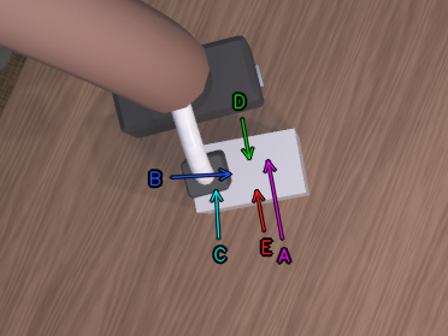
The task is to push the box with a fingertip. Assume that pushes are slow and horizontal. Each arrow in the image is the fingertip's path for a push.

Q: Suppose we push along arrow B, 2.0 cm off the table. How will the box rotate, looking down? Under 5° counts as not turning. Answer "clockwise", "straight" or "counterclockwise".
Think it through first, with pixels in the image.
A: The push goes from [171, 177] to [229, 174].
In the image, it goes mostly right.
The center of mass is at [250, 172].
The push's line passes through the center of mass.
Pushing right, through the center of mass, slides it with almost no turn.
Answer: straight
